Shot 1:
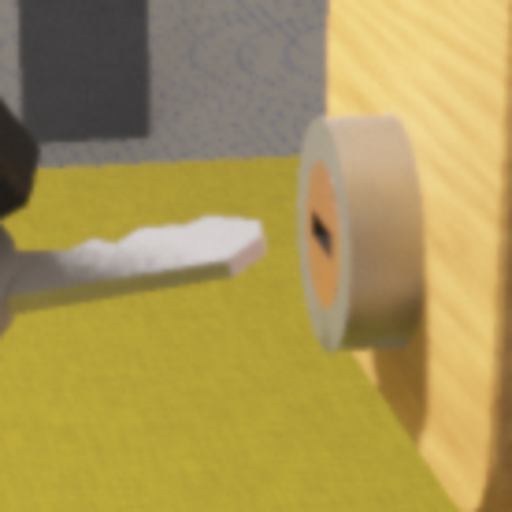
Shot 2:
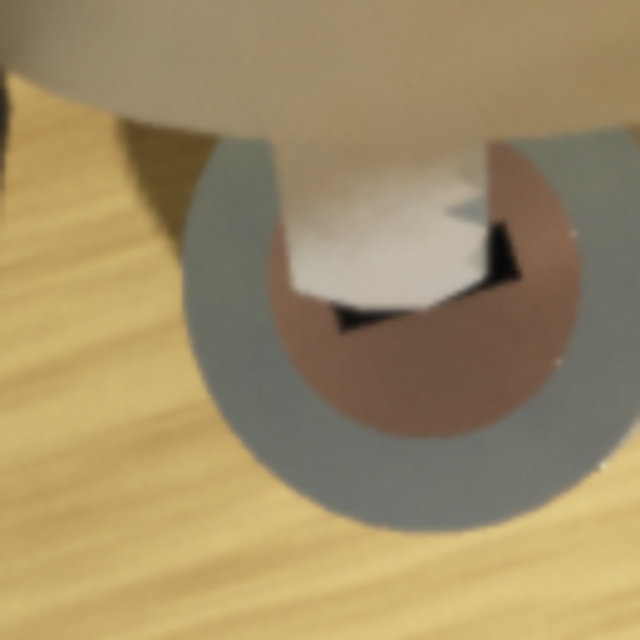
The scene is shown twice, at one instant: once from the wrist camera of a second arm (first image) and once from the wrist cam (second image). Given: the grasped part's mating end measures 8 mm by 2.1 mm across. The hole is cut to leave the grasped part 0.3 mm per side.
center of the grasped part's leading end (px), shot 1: x=262, y=238
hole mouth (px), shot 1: x=322, y=235
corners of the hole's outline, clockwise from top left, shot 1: x=313, y=208, x=333, y=235, x=332, y=262, x=312, y=235
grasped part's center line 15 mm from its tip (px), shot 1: x=109, y=264
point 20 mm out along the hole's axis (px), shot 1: x=113, y=246
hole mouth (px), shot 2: x=422, y=277
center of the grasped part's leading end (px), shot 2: x=393, y=283
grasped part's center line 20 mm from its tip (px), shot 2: x=393, y=134
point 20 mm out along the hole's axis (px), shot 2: x=305, y=298
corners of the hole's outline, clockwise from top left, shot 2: x=323, y=275, x=504, y=219, x=523, y=278, x=340, y=334
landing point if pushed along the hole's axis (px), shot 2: x=423, y=277
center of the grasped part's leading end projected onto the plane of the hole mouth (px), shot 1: x=322, y=235

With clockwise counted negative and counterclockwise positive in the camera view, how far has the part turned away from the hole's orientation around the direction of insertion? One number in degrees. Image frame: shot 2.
-15.2°

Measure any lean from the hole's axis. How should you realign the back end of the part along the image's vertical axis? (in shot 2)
Tilt it down

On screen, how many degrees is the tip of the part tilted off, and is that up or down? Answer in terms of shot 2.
16.9°, down

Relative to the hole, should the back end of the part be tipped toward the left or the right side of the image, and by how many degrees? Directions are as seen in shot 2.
Toward the left side, 12.2 degrees

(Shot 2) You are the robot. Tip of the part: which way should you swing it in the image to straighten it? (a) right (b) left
a
